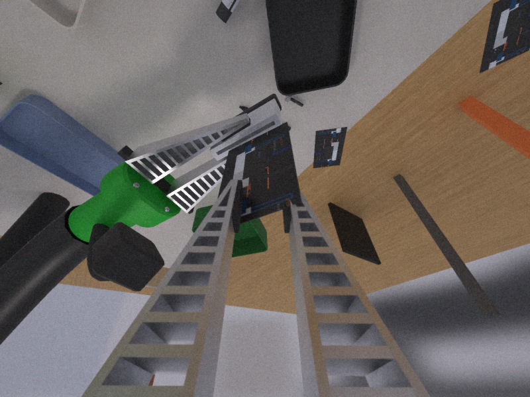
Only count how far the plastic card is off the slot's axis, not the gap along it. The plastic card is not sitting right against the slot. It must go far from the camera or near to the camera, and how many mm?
Far from the camera, by 3.7 mm.
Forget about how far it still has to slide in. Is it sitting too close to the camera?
Yes
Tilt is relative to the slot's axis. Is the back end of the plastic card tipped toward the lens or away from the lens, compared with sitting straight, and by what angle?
Away from the lens, 2°
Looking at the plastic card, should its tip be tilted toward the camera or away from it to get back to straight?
away
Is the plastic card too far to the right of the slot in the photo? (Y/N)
Y
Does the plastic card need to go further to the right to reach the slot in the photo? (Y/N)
N
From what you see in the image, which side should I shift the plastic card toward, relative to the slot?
The left
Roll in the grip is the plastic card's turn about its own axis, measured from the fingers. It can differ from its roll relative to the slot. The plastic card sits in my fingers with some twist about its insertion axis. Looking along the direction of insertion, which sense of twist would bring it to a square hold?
Clockwise
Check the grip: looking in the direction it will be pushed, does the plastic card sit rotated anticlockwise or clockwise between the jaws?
It sits rotated anticlockwise between the jaws.
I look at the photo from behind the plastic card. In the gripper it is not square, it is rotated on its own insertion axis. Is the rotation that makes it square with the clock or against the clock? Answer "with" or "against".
with
